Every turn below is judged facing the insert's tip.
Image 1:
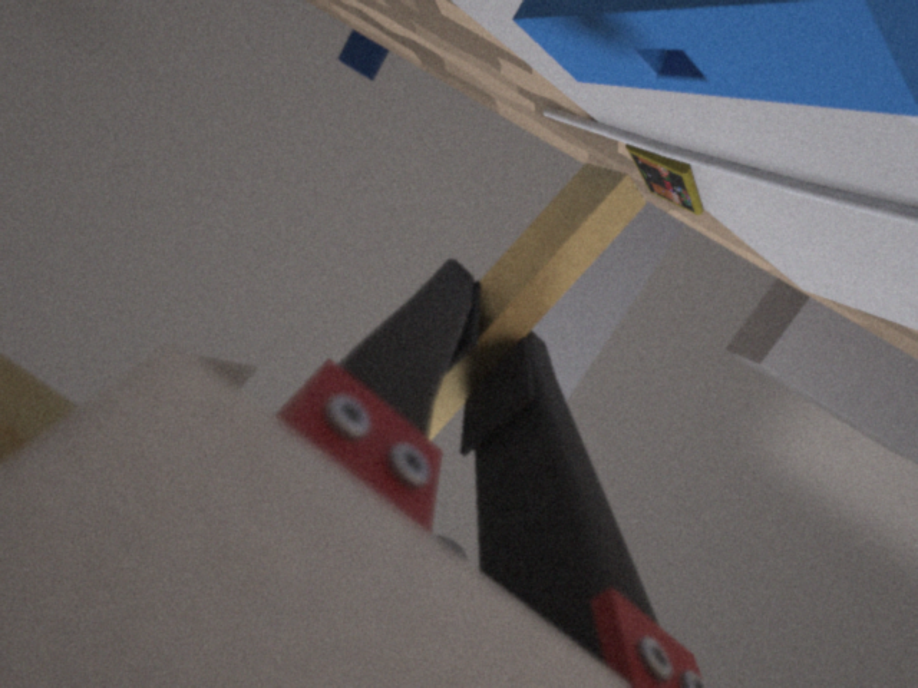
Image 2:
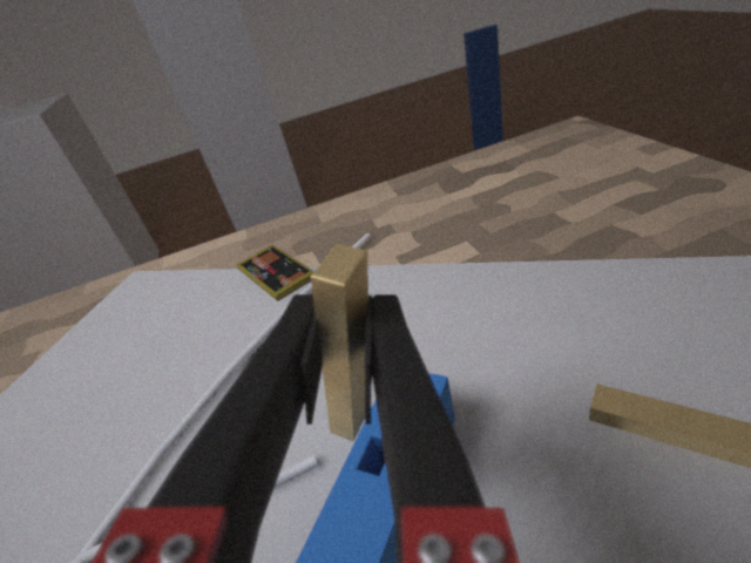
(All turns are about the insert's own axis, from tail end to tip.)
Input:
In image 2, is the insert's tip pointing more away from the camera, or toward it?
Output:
Away
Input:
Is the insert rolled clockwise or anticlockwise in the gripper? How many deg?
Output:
Anticlockwise, 22°
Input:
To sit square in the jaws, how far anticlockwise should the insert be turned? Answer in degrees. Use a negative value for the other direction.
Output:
-22
